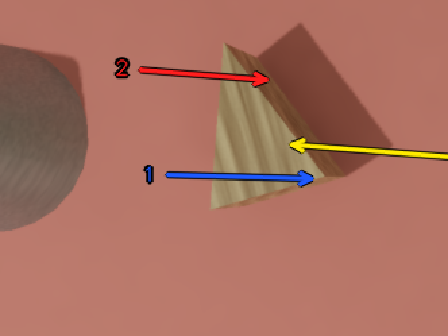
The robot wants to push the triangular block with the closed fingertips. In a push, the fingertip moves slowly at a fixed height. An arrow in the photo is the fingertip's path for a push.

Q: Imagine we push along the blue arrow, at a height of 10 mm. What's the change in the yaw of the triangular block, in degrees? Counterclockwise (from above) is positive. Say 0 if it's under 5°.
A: 68
